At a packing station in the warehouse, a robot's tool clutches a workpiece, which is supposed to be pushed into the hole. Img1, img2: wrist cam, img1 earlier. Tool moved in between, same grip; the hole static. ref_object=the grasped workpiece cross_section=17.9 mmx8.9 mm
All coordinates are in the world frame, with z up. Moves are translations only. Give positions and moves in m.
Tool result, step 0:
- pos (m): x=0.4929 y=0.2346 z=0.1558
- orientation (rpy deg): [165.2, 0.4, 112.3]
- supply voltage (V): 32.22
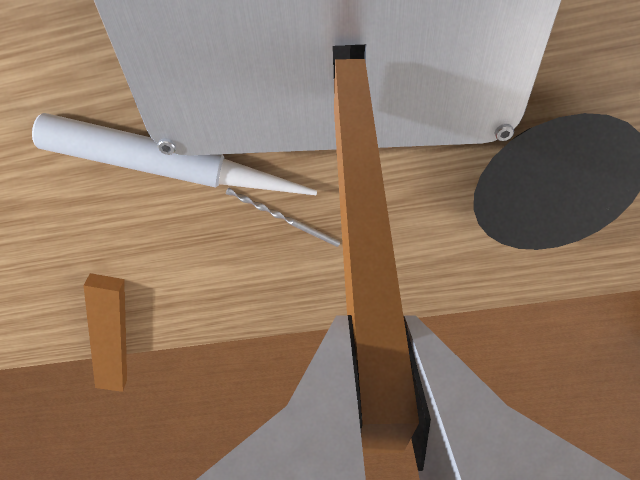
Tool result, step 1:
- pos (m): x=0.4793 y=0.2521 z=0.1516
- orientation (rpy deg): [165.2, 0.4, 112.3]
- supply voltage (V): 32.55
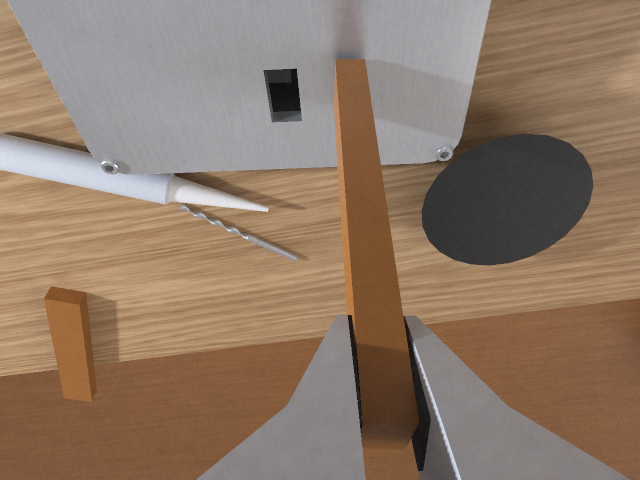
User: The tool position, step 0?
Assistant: x=0.4929 y=0.2346 z=0.1558
